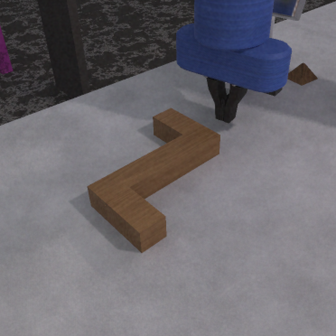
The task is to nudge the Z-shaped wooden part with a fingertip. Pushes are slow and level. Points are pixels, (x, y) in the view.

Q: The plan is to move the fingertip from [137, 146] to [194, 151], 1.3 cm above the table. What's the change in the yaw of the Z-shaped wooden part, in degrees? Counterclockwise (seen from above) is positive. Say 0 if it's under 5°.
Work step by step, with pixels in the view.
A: In the view, it goes mostly right.
The center of mass is at [158, 168].
The push's line passes above the center of mass.
Pushing right, above the center of mass, turns it clockwise.
Answer: -18
